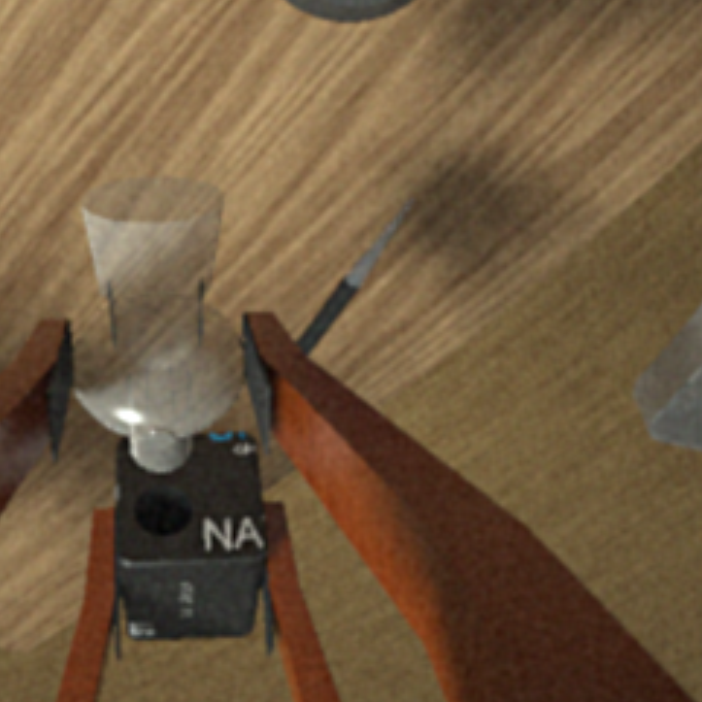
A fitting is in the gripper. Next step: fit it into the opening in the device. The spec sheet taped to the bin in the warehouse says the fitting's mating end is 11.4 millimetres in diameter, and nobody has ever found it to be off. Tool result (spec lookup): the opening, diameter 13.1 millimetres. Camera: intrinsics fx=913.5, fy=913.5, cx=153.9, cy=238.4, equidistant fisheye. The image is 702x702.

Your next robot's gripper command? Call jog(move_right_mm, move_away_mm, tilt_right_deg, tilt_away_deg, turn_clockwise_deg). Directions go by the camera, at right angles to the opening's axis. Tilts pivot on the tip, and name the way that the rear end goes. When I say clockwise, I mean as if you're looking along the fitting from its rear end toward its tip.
jog(0.0, -0.4, 0, 0, 0)
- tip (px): [161, 448]
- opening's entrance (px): [163, 510]
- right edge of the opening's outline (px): [193, 509]
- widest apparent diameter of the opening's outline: 60 px
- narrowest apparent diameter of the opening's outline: 51 px
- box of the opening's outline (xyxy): [134, 485, 193, 536]
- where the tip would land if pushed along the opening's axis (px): [163, 509]
